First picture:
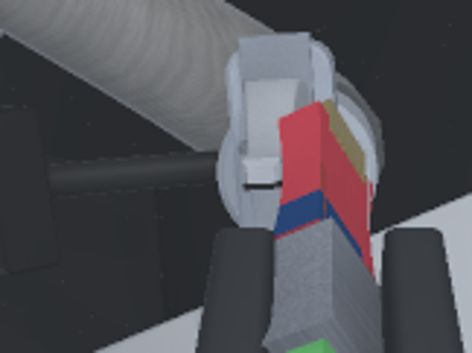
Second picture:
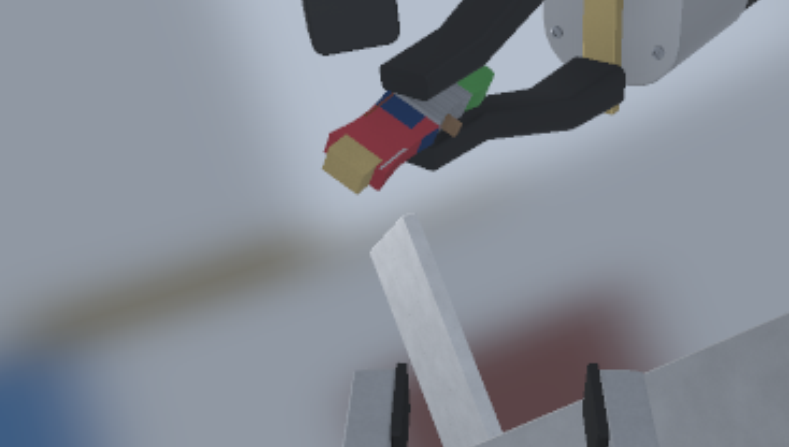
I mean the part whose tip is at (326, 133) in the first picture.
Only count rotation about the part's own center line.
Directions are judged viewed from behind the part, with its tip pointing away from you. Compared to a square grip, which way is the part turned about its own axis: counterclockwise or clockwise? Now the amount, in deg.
counterclockwise, 28 degrees

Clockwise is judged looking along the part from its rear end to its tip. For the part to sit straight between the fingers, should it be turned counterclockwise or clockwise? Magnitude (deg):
clockwise, 28 degrees

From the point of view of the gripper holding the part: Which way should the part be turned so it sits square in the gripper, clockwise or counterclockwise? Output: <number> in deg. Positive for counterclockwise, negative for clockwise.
-28

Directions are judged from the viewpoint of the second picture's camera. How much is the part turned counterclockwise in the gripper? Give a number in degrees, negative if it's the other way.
-28
